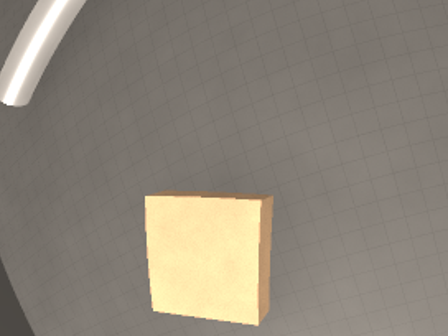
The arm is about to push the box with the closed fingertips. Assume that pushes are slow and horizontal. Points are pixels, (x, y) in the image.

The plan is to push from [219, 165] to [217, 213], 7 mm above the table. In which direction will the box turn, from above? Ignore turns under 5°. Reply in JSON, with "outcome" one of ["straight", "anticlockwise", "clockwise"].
{"outcome": "straight"}
